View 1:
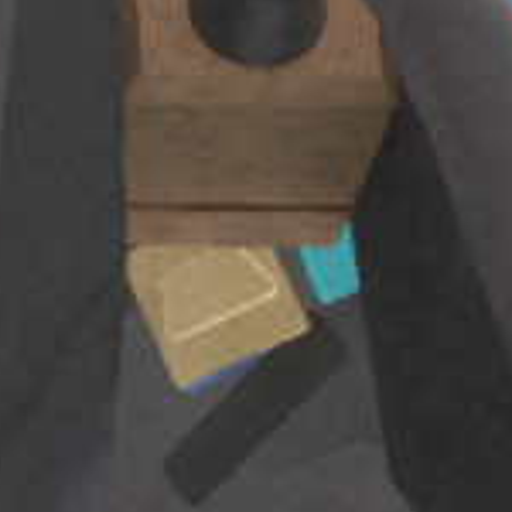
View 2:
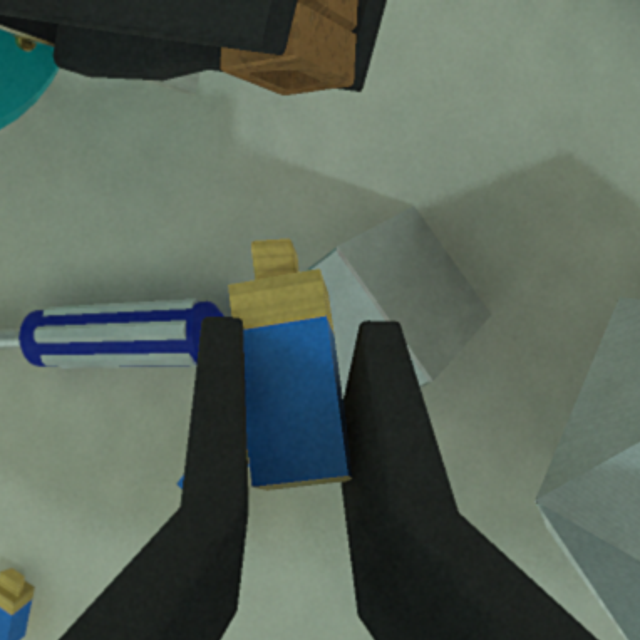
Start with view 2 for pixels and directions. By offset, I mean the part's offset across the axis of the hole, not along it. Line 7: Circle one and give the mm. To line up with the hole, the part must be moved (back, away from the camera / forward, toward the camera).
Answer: Back, away from the camera, 1.4 mm

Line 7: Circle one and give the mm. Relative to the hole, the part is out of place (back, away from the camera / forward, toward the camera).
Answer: Forward, toward the camera, 1.4 mm

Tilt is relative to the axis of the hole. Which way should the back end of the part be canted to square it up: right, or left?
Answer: It should be canted left.

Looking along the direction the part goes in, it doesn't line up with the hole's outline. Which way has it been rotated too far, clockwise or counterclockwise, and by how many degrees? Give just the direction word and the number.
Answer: clockwise 23

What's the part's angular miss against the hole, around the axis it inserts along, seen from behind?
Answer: 23 degrees clockwise

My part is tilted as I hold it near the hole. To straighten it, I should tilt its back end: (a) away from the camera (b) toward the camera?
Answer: a

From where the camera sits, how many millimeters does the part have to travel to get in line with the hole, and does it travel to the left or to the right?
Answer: 1.0 mm, to the right

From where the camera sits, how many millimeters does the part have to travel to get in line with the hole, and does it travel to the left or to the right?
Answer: 1.0 mm, to the right
